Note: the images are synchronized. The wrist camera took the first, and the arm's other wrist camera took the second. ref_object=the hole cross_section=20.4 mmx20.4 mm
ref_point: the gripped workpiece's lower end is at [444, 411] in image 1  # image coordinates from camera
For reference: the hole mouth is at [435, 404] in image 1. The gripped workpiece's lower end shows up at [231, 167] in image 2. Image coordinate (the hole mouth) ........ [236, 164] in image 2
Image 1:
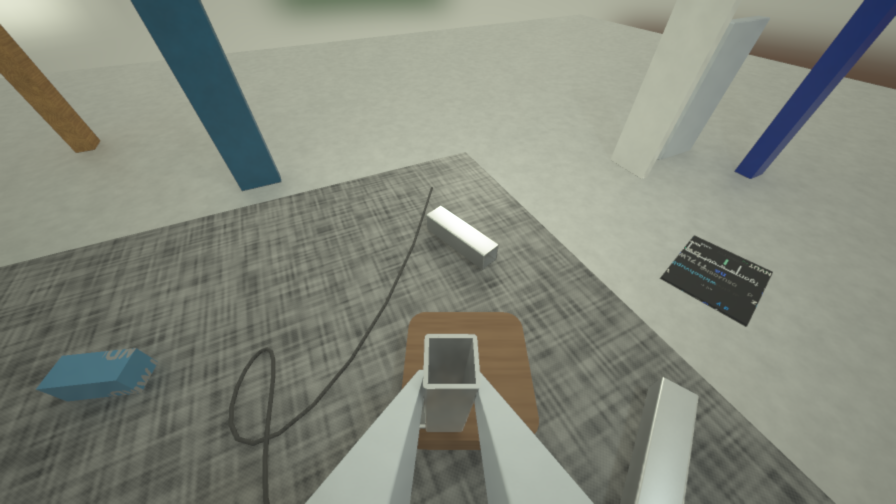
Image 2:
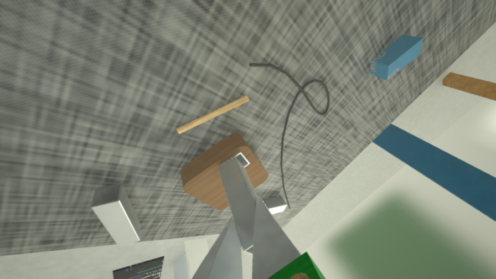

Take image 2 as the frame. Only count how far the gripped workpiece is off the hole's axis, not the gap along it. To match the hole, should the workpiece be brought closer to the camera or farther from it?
Farther
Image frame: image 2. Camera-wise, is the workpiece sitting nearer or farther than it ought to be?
nearer
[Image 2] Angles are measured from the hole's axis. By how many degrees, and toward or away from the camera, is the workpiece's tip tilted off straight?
2.9 degrees, away from the camera.
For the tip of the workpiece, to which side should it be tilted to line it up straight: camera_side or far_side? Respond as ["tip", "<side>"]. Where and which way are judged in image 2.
["tip", "camera_side"]
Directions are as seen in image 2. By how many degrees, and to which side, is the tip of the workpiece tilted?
3.3° to the right
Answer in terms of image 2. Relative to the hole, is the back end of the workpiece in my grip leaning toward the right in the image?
No
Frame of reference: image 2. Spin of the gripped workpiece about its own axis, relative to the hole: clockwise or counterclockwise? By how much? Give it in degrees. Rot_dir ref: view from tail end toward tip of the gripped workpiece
Counterclockwise, 1.3°
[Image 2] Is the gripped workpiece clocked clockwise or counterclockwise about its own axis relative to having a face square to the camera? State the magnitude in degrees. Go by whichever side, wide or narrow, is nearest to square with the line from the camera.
Counterclockwise, 17.2°
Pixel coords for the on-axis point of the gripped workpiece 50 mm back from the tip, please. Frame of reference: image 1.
[448, 381]
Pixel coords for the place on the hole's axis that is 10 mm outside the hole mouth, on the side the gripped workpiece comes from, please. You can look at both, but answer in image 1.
[435, 398]
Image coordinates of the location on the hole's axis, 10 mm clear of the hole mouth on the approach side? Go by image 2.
[240, 171]
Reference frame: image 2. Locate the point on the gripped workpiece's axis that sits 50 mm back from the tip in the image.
[248, 212]
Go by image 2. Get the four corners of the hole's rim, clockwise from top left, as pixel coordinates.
[223, 165], [240, 153], [248, 163], [232, 174]
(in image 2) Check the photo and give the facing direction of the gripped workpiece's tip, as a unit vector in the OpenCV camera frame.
[-0.34, -0.57, 0.75]
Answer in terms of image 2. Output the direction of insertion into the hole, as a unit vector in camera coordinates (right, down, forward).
[-0.40, -0.58, 0.71]
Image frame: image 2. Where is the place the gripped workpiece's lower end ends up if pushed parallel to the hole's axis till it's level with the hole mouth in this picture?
[230, 165]
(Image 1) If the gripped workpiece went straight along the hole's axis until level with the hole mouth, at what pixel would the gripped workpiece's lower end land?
[444, 413]
